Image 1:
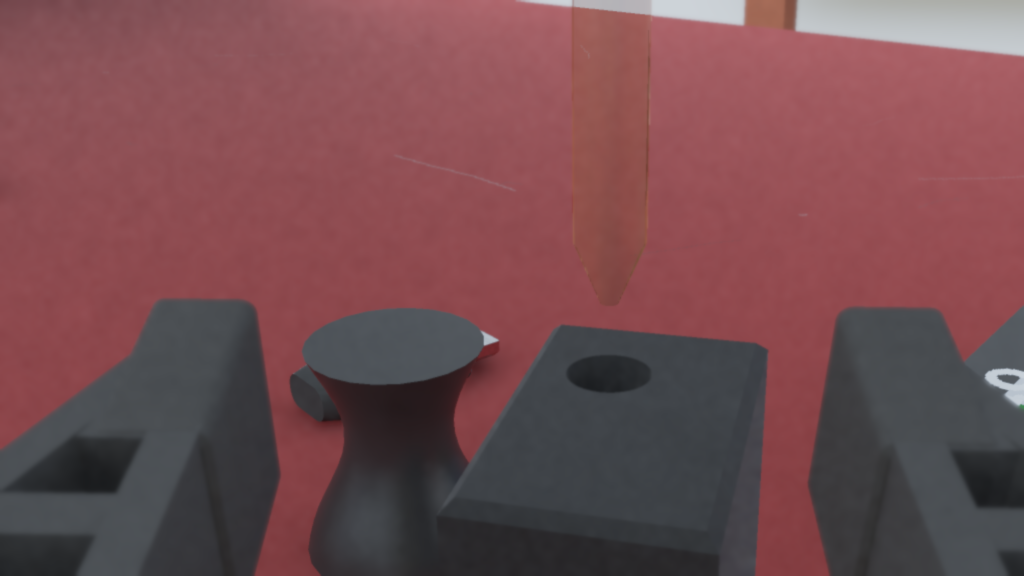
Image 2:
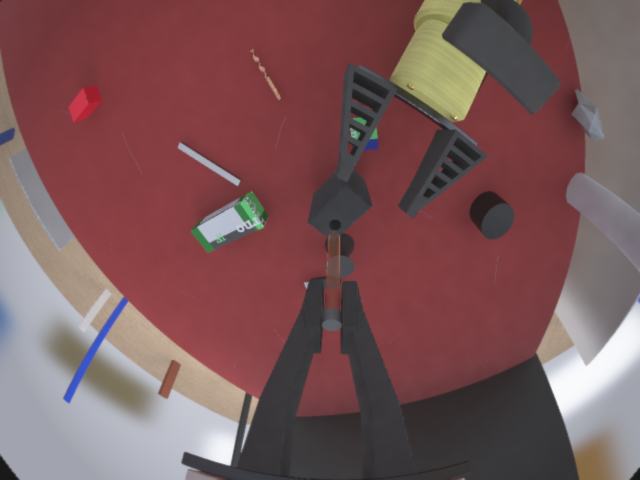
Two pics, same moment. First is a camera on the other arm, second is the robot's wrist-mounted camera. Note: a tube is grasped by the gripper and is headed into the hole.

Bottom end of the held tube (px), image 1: [609, 302]
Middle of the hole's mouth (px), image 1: [609, 373]
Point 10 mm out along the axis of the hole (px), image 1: [609, 296]
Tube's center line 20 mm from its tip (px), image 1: [610, 137]
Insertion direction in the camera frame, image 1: [0.02, 0.93, 0.38]
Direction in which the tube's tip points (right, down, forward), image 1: [0.02, 0.93, 0.38]
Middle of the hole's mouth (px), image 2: [335, 225]
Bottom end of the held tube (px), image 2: [334, 231]
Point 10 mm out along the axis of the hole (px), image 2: [334, 231]
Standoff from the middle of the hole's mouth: 8.8 mm
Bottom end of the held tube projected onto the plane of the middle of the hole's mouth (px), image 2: [334, 225]
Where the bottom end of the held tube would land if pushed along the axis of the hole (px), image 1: [609, 370]
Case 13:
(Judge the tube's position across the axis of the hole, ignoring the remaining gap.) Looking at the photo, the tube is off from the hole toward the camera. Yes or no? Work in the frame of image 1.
No
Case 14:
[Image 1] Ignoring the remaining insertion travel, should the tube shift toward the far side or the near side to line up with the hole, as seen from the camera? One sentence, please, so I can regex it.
It should shift toward the near side.
